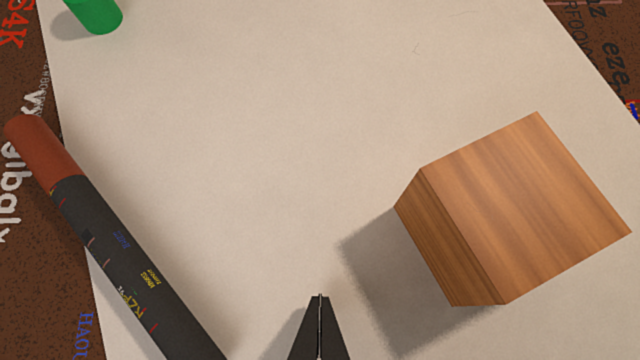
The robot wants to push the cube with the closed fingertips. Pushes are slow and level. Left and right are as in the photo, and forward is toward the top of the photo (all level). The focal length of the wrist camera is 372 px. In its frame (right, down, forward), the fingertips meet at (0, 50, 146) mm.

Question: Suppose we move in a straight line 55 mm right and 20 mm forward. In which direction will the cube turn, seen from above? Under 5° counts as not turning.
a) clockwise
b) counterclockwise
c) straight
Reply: b

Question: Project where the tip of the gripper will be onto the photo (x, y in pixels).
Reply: (452, 256)

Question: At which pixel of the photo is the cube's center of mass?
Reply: (490, 217)

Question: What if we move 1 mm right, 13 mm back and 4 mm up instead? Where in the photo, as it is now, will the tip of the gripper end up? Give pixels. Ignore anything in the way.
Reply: (322, 344)
